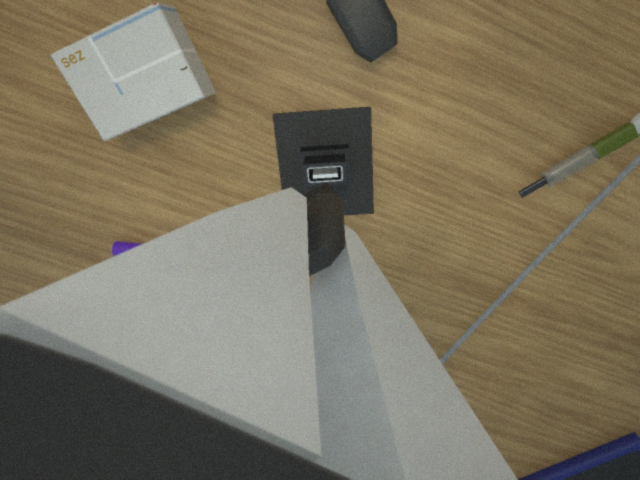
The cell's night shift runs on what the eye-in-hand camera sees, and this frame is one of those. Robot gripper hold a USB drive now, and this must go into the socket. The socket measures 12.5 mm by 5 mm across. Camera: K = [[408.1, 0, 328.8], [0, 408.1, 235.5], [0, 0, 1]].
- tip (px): [314, 196]
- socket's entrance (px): [325, 174]
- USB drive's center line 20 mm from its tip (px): [312, 226]
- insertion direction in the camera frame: [0.01, -0.42, 0.91]
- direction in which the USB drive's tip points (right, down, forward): [0.00, -0.50, 0.86]
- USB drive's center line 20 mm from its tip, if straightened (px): [312, 220]
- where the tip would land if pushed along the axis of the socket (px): [317, 171]
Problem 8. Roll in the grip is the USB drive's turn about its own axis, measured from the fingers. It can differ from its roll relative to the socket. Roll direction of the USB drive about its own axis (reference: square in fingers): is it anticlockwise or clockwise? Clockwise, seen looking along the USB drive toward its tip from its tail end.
clockwise
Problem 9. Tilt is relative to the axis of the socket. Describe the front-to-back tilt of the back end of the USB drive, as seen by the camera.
Leaning away from the camera
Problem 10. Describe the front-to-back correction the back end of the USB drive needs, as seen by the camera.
Leaning toward the camera
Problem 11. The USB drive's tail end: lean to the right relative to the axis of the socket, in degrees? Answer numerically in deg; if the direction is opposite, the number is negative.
0.8
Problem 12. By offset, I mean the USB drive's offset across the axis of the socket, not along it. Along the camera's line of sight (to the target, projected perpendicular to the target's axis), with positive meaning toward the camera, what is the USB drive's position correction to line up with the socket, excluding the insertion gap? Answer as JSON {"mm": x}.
{"mm": -1}
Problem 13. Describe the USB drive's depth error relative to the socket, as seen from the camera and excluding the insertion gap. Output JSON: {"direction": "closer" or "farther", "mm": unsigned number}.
{"direction": "closer", "mm": 1}
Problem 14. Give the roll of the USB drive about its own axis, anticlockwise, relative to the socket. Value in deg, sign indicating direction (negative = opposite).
26.7
